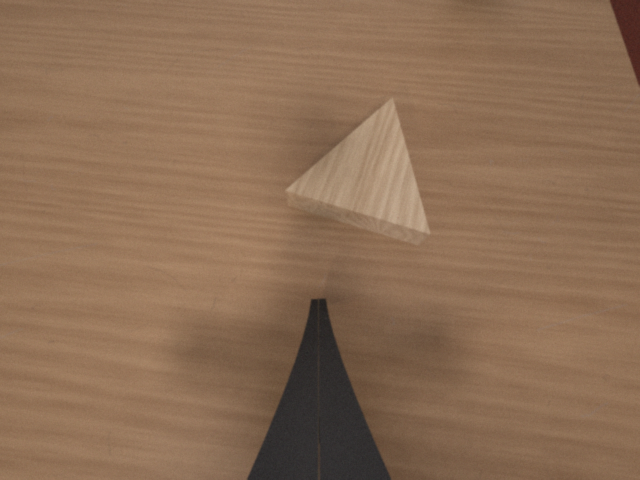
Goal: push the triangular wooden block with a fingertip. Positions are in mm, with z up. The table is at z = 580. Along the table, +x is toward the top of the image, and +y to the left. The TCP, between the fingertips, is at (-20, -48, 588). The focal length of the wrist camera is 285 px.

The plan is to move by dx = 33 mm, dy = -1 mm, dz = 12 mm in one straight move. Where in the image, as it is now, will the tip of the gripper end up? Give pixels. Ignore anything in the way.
(319, 231)

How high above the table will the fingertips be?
20 mm

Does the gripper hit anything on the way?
No
